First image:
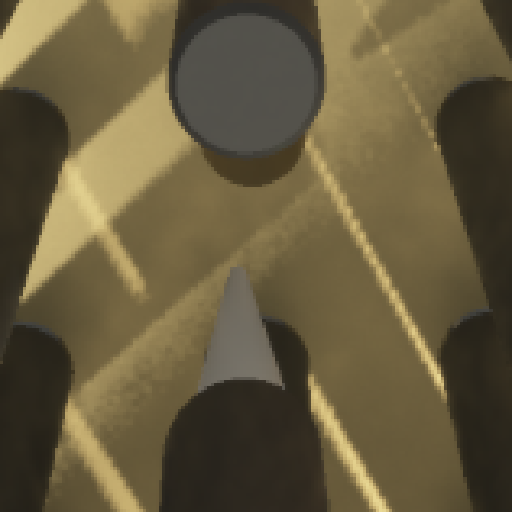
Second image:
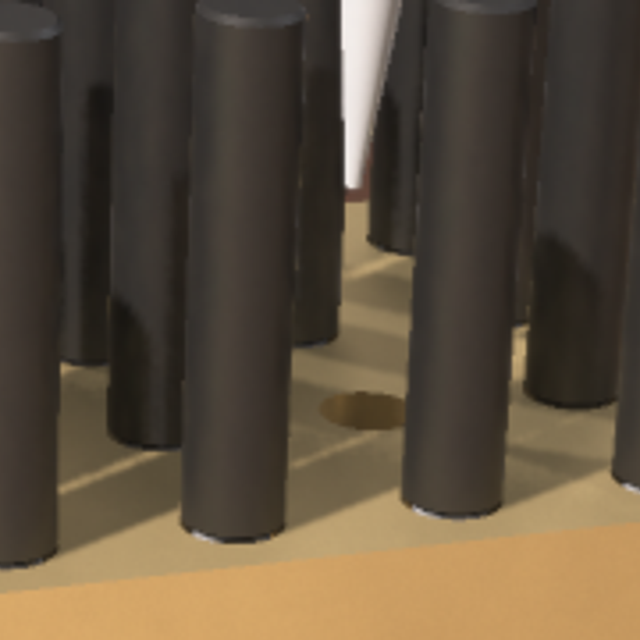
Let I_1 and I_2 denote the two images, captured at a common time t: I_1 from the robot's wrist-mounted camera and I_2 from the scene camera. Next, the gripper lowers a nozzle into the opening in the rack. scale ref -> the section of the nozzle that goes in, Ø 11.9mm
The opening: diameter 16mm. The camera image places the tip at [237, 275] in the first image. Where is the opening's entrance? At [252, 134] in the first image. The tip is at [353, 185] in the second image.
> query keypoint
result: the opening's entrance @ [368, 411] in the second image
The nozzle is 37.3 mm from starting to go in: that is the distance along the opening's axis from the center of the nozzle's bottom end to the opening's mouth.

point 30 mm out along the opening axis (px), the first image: [252, 221]
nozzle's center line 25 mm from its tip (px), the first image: [240, 373]
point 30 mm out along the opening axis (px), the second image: [377, 232]
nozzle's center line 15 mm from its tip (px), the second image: [362, 93]
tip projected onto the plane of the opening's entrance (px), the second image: [342, 408]
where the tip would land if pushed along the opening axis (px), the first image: [240, 159]
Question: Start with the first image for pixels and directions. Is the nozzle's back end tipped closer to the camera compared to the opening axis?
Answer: yes
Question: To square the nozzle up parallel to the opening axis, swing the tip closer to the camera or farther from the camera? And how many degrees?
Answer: 2 deg closer
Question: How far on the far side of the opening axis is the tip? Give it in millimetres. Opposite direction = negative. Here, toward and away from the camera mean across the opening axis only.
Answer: 3.8
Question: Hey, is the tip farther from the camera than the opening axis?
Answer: yes
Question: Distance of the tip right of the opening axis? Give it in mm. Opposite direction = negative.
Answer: -1.8
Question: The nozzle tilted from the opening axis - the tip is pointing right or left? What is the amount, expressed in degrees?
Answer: 1 deg left
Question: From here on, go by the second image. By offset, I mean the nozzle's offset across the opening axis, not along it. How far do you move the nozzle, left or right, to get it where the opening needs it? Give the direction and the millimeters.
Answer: 4.2 mm right
